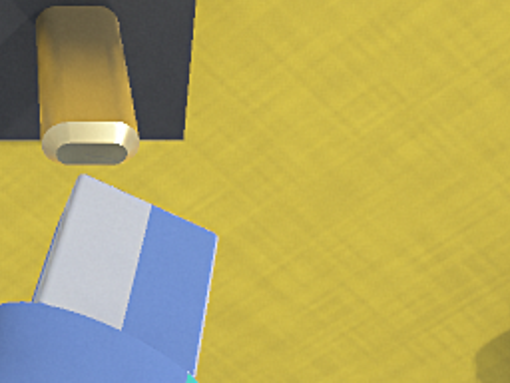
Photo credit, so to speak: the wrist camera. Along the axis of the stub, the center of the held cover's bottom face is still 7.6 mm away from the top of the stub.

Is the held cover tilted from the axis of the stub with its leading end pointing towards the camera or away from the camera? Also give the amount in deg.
Towards, 2°

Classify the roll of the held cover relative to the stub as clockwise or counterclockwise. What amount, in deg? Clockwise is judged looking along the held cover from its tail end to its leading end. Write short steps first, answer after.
Across its leading end, its midline runs from [67, 200] to [203, 263]
Matched to the stub, that would run from [64, 212] to [207, 251]
So it's rolled about 15° clockwise
Answer: Clockwise, 15°

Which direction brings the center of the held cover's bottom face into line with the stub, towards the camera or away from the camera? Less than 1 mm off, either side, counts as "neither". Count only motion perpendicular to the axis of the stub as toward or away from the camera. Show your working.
Leading end at [134, 231], stub at [91, 154]
Gap along the axis ≈ 7.6 mm
Pushed straight on, it lands at [126, 178]
Its miss has a component of 28.3 px away from the camera
Scale that way ≈ 6.85 px/mm
Offset = 28.3 / 6.85 = 4.1 mm
Answer: Towards

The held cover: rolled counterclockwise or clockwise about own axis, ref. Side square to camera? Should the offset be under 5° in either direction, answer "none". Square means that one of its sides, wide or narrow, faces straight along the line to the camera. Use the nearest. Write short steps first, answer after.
Across its leading end, its midline runs from [67, 200] to [203, 263]
Square to the camera, that would run from [65, 207] to [206, 257]
So it's rolled about 8° clockwise
Answer: Clockwise
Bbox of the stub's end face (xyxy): [56, 143, 127, 164]
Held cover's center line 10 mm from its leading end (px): [113, 314]
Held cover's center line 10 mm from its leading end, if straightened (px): [147, 314]
